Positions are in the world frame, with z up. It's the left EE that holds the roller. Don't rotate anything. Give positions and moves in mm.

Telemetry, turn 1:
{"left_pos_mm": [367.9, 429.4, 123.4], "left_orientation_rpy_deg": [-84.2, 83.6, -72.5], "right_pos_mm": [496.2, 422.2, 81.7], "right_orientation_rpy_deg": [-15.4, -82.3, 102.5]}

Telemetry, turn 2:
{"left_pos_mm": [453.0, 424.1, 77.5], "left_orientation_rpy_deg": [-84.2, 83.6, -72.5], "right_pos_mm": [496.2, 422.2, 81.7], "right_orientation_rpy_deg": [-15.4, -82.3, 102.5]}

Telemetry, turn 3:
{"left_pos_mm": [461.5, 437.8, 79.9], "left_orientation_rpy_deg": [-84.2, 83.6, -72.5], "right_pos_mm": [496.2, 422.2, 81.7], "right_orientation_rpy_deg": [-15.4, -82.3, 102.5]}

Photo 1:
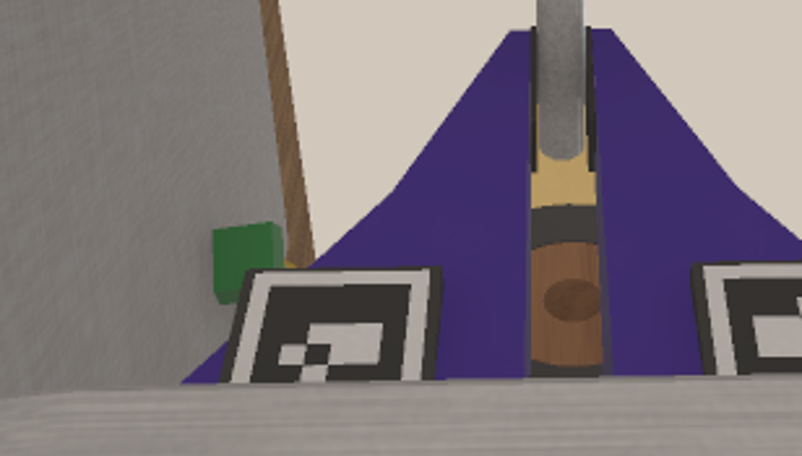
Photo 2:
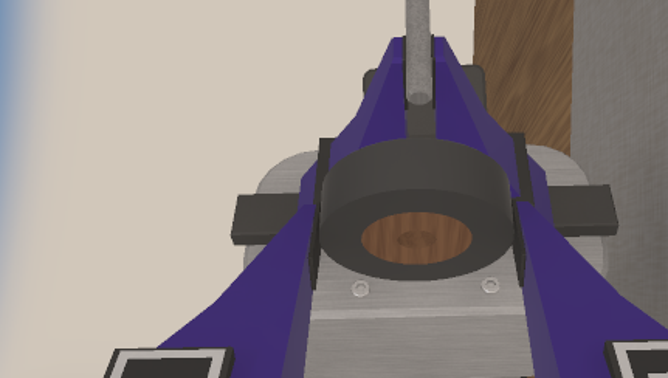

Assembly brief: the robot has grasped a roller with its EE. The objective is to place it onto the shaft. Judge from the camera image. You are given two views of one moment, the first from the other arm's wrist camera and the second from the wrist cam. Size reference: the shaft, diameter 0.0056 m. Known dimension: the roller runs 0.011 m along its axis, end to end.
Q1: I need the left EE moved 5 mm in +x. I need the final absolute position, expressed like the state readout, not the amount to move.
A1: [466.5, 437.8, 79.9]
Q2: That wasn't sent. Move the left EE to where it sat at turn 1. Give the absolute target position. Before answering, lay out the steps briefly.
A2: Now at [461.5, 437.8, 79.9]
Move by [-93.6, -8.4, 43.5]
x: 461.5 - 93.6 = 367.9
y: 437.8 - 8.4 = 429.4
z: 79.9 + 43.5 = 123.4
Answer: [367.9, 429.4, 123.4]
